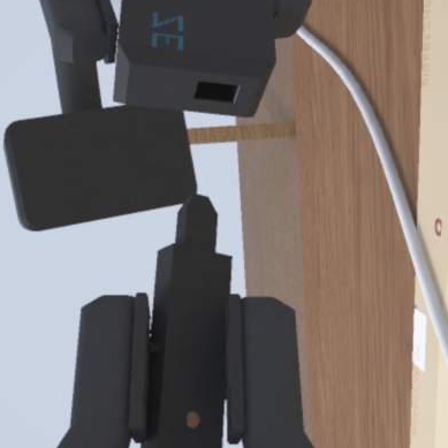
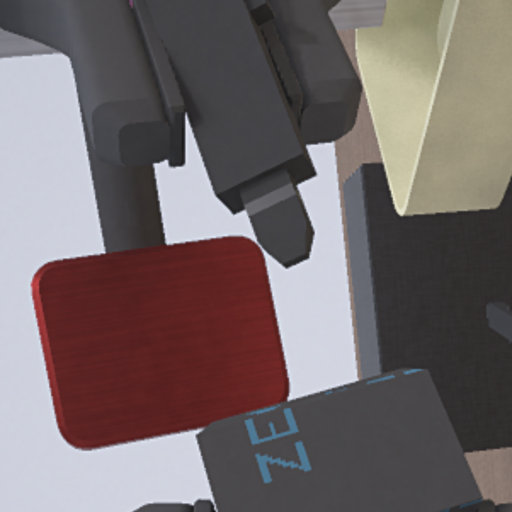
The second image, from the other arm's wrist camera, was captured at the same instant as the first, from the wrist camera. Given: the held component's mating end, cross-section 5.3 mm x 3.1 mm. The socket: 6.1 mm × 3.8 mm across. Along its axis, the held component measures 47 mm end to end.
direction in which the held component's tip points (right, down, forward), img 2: [0.33, 0.90, -0.28]
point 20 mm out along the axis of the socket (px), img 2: x=289, y=260
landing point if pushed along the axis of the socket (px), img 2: x=335, y=365
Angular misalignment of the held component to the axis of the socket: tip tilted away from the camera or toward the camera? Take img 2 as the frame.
away
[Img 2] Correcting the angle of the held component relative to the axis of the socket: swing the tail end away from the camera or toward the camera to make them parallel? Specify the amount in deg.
11° away
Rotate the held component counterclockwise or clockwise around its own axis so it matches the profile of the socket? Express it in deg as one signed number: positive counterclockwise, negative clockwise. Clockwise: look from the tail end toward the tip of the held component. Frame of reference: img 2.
+20
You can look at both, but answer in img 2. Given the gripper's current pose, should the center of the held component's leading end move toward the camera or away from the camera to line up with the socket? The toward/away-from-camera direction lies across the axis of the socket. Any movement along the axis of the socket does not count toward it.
away
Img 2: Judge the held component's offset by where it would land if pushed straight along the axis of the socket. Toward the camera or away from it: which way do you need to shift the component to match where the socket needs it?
Away
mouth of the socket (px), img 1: x=216, y=92
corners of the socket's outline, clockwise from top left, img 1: x=198, y=81, x=239, y=86, x=233, y=103, x=194, y=98
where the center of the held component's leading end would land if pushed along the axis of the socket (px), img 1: x=199, y=128
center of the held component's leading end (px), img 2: x=295, y=261
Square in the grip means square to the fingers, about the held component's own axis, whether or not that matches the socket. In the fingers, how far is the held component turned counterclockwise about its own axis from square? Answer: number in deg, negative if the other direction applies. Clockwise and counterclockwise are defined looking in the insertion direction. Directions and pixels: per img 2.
-29
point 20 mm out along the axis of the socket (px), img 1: x=218, y=207
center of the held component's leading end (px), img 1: x=198, y=196
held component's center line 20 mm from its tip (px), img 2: x=234, y=99
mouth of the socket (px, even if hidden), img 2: x=345, y=409
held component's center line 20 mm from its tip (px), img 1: x=189, y=326
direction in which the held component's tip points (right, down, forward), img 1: [0.08, -0.95, 0.30]
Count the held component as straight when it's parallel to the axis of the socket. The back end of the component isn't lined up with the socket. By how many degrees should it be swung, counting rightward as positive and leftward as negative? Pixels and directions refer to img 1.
+4°
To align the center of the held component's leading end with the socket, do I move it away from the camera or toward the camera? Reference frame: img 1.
toward
